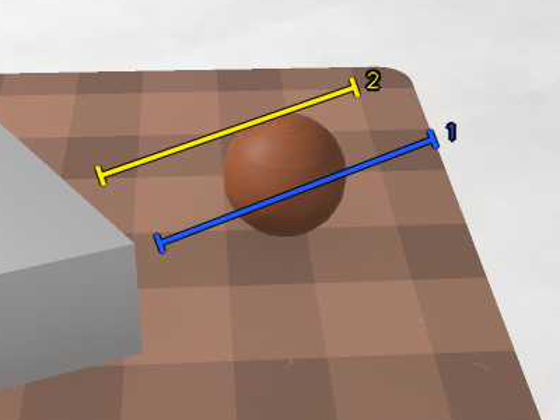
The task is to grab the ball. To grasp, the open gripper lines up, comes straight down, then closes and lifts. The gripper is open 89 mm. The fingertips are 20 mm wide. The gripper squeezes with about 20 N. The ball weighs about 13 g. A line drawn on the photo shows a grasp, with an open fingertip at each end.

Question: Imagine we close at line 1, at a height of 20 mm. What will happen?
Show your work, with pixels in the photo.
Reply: Open fingertips: (159, 243) and (432, 139)
Way in: clear.
The fingers overlap it by 14 mm from their tips.
Width at the pads: 32 mm
Once gripped, the pads press on it about 15° from head-on.
Weight: about 13 g
Center of mass: (284, 174), 9 mm horizontally from the middle of where it's gripped
The pads can hold that.
Answer: It's held firmly, and lifts cleanly.
